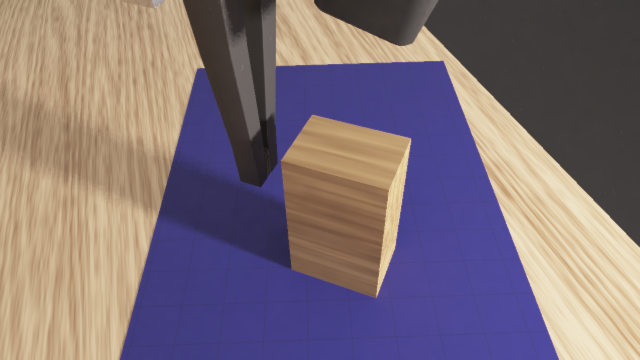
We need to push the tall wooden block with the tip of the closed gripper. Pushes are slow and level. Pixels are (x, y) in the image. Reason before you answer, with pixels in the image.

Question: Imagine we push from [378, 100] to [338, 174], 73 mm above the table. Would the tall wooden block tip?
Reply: Center of mass: [345, 210]
The push is 73 mm up, and the edge of the base is 17 mm past the center of mass.
Tipping takes table friction over about 0.2, and most tables have more.
Answer: Yes.
